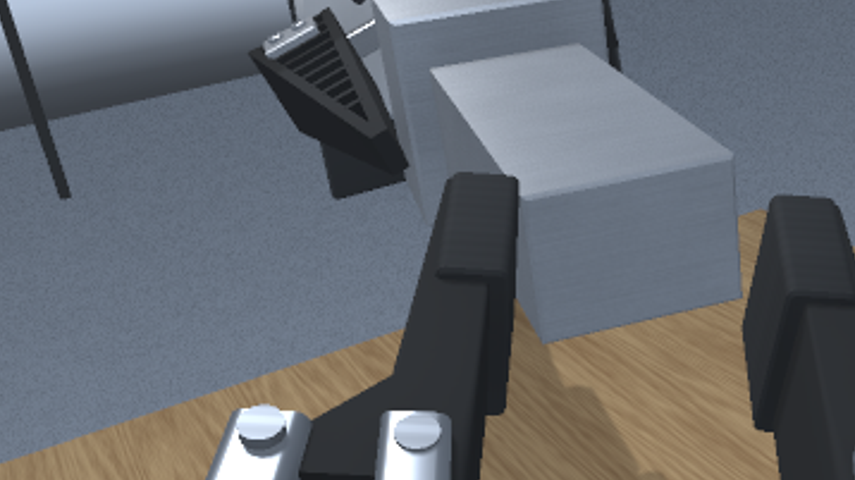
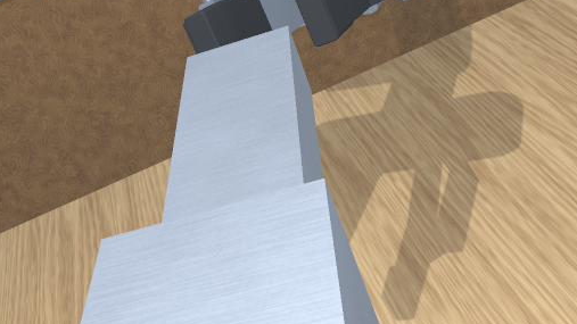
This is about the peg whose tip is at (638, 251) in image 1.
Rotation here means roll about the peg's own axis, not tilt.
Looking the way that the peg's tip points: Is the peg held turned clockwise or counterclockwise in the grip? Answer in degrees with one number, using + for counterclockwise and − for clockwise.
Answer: 20
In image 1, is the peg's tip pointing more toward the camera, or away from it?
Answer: toward
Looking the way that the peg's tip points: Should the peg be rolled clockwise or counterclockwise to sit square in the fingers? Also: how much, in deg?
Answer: 20° clockwise
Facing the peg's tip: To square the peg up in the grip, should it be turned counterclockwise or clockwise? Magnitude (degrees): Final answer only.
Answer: 20° counterclockwise
